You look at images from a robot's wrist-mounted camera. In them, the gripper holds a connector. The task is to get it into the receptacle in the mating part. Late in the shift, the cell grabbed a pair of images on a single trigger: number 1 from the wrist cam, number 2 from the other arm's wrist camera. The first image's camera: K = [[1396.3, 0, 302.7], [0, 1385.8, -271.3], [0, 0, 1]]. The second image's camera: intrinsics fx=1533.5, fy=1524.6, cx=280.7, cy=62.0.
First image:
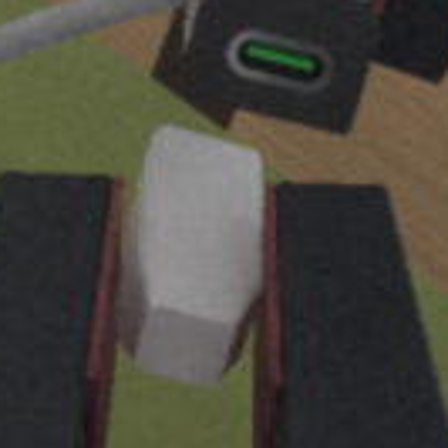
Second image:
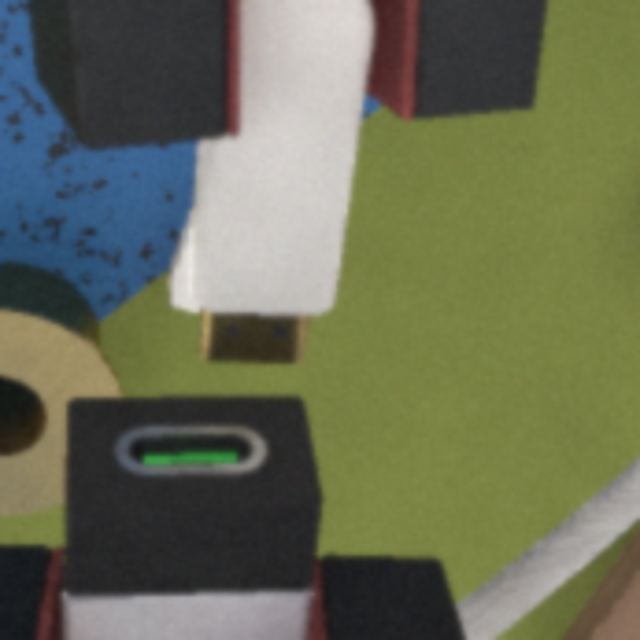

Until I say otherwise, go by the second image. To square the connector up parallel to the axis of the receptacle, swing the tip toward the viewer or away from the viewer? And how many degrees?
toward, 0.5°
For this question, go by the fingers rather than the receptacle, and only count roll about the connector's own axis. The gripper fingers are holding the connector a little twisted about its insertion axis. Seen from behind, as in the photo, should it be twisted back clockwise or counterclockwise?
Counterclockwise
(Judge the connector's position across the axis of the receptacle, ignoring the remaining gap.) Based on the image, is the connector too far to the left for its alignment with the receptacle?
No
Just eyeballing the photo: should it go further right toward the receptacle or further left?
It should go further left.
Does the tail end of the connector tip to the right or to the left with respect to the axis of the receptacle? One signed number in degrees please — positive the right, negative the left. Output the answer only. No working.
1.4
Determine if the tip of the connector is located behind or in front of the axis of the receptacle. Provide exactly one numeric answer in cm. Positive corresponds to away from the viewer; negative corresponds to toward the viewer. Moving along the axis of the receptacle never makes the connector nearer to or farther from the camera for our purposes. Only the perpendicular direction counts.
1.11
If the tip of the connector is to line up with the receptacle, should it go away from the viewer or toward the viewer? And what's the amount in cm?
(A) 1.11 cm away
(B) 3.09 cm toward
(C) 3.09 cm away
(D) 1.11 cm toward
D
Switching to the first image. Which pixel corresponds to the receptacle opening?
(280, 61)
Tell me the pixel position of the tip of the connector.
(200, 145)
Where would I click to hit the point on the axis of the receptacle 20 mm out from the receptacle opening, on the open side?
(290, 145)
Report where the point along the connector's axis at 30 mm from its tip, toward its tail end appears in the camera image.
(187, 300)
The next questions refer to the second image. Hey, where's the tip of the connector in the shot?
(251, 355)
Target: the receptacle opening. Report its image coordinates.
(191, 449)
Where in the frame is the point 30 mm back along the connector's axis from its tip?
(291, 10)
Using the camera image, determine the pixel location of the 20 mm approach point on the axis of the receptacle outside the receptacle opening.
(206, 214)
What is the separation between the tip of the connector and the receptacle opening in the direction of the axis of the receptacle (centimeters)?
0.02 cm
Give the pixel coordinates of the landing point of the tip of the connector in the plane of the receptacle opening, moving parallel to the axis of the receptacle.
(251, 357)
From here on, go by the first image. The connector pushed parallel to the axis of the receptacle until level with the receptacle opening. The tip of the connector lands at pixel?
(200, 144)
